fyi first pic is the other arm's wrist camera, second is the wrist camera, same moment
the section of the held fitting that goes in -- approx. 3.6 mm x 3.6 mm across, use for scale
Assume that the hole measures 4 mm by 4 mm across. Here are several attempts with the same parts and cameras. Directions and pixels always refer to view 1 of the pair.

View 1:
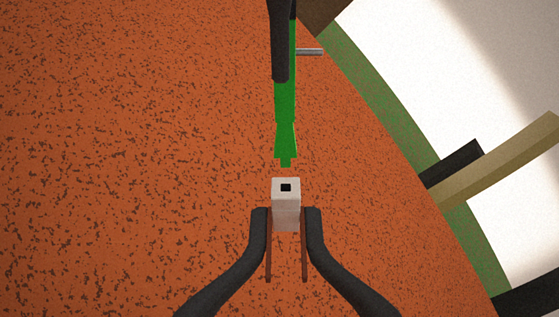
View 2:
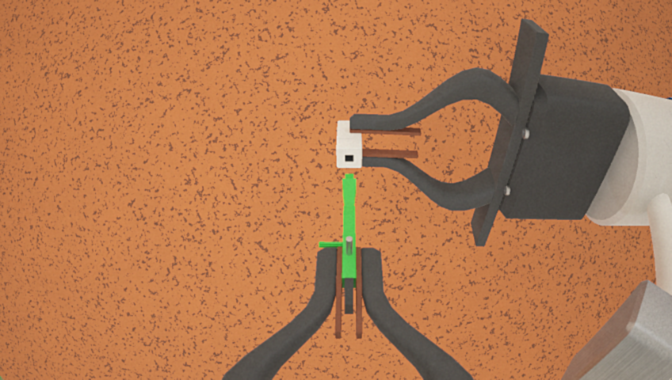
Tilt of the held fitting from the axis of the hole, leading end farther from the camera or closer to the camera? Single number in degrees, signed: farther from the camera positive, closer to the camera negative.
0

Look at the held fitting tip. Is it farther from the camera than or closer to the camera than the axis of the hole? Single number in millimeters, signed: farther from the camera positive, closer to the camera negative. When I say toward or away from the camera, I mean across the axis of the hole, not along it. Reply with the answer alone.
0.0

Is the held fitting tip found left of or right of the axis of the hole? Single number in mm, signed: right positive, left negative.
0.0
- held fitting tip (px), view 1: [285, 164]

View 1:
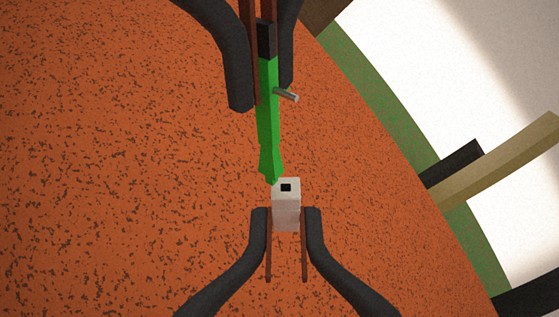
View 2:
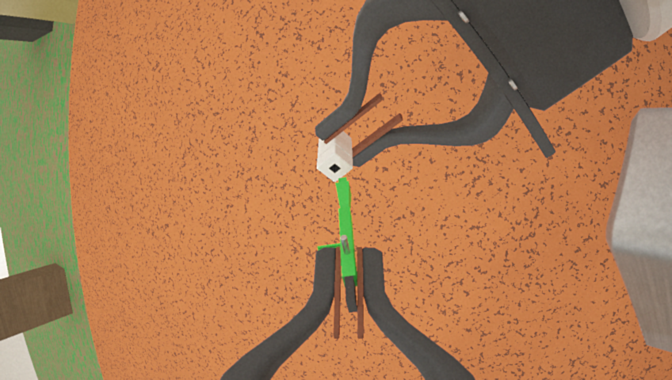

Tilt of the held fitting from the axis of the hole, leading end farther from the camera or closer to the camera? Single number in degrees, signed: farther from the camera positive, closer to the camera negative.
3

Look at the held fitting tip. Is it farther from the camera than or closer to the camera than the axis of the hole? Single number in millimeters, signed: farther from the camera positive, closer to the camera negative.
0.5

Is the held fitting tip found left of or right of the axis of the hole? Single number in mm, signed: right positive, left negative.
-5.2
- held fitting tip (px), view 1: [271, 181]

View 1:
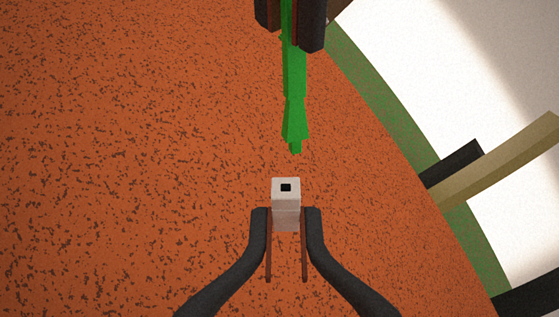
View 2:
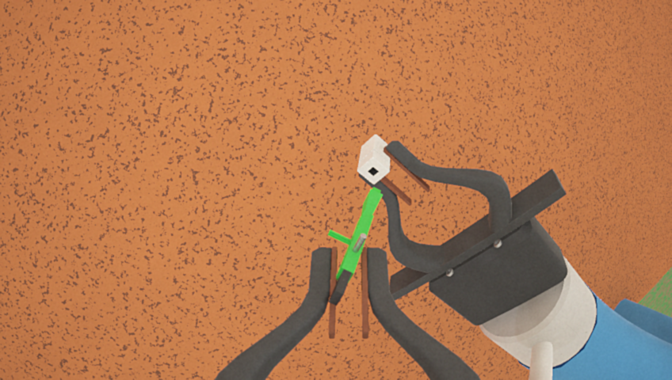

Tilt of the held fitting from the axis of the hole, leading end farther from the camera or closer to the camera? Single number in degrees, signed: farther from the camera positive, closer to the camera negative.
-9

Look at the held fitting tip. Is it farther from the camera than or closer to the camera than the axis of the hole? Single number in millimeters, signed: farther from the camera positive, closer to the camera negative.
0.2

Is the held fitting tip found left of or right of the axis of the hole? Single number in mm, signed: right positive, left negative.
3.3
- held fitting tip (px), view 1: [295, 151]

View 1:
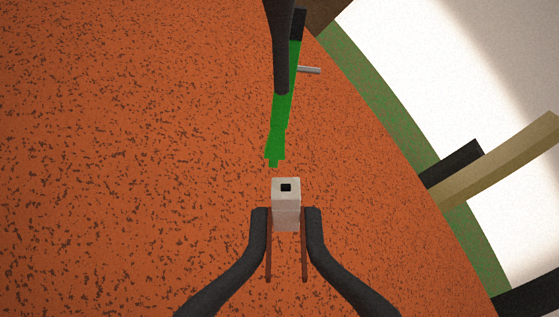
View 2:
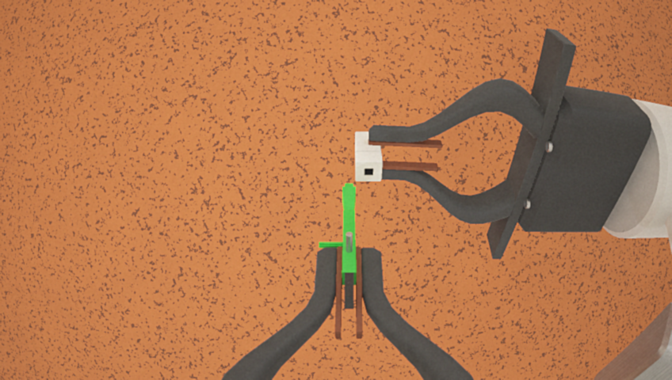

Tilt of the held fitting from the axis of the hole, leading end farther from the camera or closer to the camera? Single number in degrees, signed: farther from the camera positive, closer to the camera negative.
0

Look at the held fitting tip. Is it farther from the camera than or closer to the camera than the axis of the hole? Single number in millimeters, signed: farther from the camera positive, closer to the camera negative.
8.6

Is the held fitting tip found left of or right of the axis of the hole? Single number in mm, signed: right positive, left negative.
-4.7
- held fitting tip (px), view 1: [272, 164]
